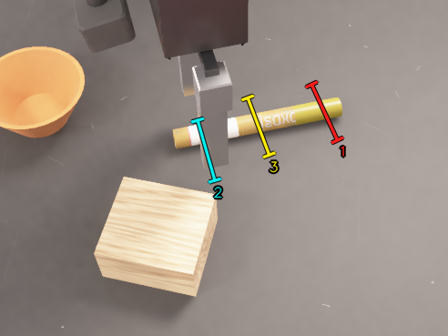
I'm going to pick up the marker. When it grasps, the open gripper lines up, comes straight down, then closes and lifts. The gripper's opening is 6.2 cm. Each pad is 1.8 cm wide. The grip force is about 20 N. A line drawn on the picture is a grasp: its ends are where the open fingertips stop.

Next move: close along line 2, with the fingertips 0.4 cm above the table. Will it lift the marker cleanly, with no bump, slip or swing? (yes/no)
yes
